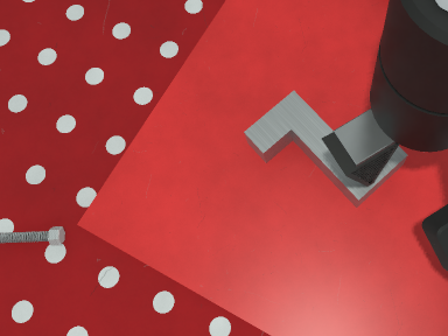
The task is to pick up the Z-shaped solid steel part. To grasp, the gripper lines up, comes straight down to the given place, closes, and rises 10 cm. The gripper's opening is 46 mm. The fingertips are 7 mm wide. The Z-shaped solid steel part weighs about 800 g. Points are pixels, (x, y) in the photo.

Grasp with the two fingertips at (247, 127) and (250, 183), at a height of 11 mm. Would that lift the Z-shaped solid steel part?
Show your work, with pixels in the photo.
Way in: clear.
The fingers overlap it by 17 mm from their tips.
They only catch its edge, so the first finger pushes it aside.
Answer: No
